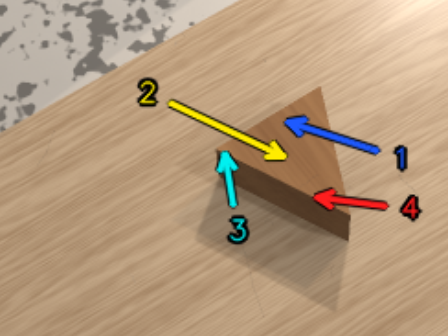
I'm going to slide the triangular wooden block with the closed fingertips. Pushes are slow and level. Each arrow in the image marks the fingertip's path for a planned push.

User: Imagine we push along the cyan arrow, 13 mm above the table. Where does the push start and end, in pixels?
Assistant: From (233, 204) to (225, 154)

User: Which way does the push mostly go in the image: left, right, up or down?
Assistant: up

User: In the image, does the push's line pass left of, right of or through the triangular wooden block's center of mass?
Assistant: Left of it

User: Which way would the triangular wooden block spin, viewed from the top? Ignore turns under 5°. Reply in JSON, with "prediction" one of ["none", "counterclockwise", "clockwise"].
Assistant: {"prediction": "clockwise"}
